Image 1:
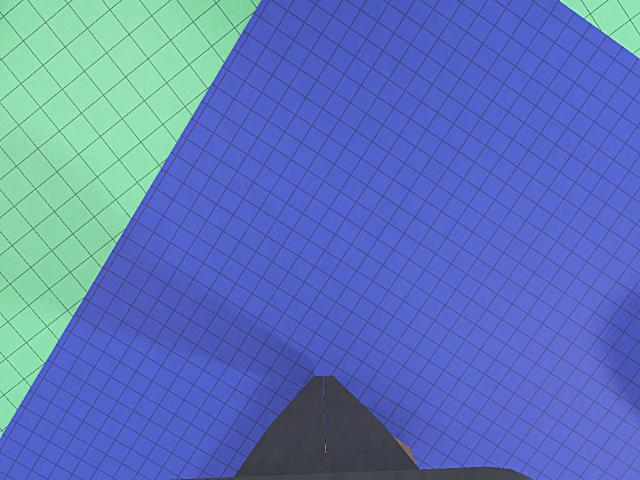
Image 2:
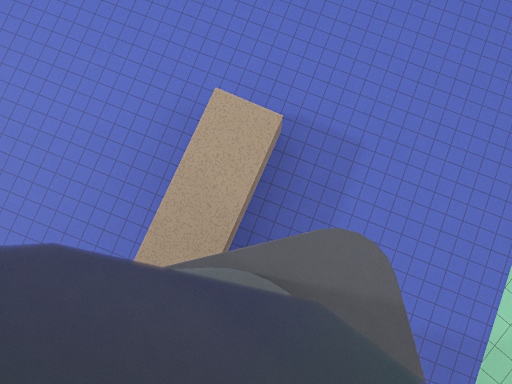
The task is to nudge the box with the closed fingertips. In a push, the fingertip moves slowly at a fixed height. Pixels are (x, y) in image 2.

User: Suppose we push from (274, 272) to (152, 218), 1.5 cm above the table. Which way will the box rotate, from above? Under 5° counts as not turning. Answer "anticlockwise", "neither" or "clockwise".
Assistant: clockwise
